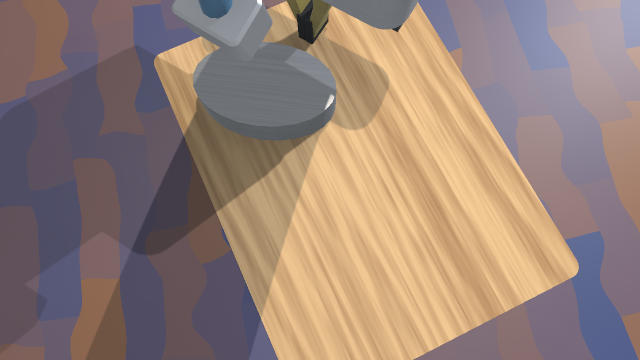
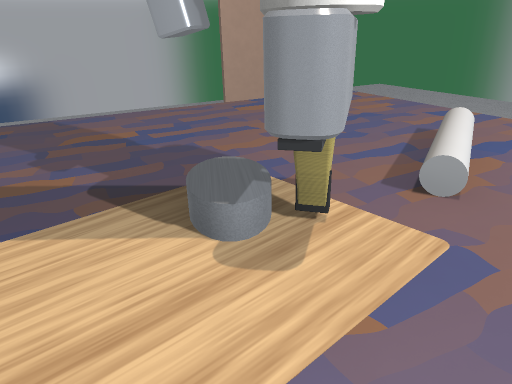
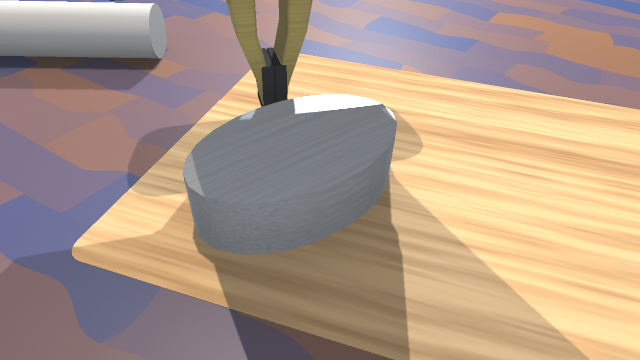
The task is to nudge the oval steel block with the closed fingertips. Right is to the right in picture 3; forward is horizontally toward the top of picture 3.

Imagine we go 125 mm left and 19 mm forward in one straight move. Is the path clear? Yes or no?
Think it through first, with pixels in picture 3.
Path of the gripper's tip: (272, 105) to (60, 82)
Height above the table: 7 mm to 7 mm
Nothing is in the way.
Answer: Yes
